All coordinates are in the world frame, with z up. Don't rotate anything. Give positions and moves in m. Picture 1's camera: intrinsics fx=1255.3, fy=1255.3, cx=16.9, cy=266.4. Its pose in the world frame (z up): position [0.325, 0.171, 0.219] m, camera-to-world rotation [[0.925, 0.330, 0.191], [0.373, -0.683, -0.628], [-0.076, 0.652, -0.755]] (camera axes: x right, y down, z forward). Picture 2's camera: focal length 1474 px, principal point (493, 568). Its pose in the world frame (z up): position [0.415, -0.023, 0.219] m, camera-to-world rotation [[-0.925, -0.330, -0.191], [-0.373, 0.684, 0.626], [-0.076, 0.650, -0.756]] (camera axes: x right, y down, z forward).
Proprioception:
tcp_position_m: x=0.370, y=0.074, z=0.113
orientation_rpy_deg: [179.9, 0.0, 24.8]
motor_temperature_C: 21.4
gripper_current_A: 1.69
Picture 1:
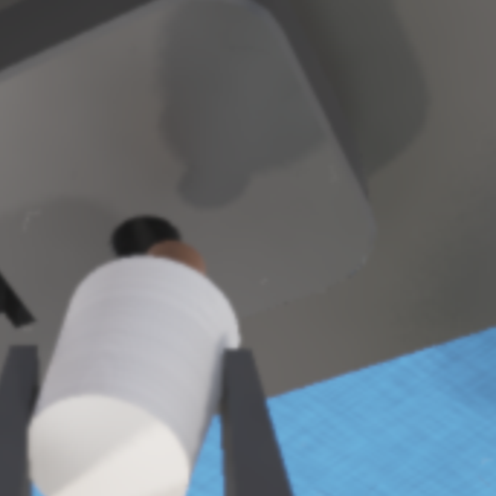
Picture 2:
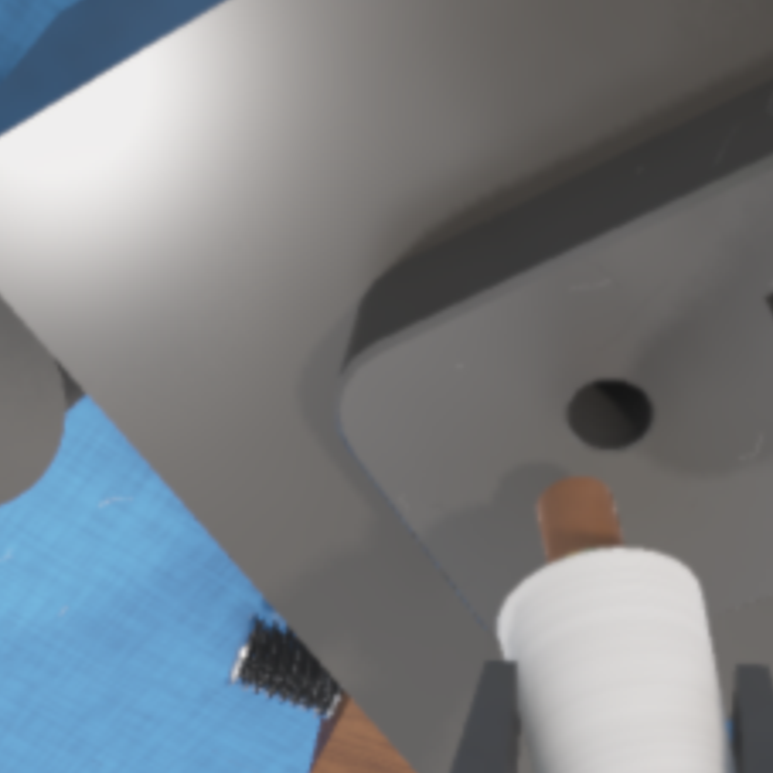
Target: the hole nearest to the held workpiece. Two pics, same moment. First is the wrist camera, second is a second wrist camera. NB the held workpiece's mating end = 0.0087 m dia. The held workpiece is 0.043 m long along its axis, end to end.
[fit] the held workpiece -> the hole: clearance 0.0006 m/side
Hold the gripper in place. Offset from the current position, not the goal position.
x=0.000, y=0.000, z=0.000

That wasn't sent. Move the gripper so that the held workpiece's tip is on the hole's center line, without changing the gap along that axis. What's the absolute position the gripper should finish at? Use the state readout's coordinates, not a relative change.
x=0.368, y=0.068, z=0.113
